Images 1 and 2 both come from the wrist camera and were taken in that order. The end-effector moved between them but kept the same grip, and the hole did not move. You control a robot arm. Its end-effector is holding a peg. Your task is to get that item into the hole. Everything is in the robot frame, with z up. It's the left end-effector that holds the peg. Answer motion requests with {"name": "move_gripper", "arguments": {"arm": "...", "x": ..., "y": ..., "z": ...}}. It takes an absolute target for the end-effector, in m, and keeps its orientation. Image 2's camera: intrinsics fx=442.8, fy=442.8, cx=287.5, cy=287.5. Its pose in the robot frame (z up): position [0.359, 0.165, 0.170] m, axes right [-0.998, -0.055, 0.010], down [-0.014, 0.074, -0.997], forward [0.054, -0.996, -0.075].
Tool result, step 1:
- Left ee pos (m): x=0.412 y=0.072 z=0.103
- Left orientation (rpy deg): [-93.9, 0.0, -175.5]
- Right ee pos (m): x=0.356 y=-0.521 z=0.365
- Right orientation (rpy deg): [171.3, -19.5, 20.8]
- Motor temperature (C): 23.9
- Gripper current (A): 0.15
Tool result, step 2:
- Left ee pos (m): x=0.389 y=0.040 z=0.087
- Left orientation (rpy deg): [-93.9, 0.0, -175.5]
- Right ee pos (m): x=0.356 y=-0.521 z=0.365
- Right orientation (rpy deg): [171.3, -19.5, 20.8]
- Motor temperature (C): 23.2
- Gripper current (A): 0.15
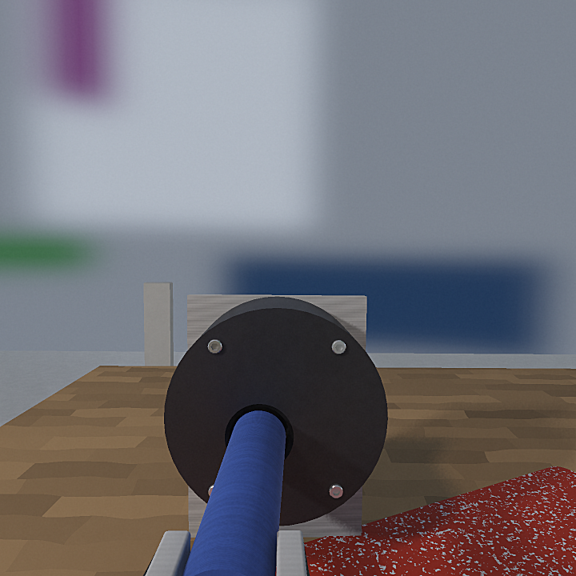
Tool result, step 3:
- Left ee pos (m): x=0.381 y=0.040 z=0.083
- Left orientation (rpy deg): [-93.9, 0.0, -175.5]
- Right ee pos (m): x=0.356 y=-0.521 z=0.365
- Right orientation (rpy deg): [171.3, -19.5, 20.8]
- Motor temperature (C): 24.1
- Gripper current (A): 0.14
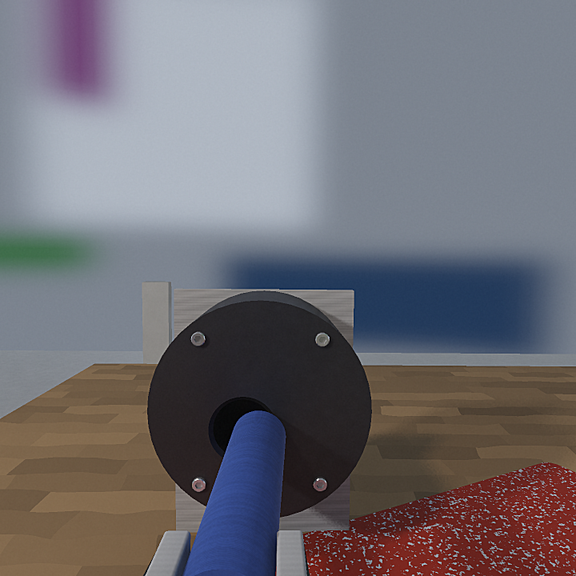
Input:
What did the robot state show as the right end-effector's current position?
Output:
x=0.356 y=-0.521 z=0.365
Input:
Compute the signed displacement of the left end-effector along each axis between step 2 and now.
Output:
x=-0.008 y=0.000 z=-0.004
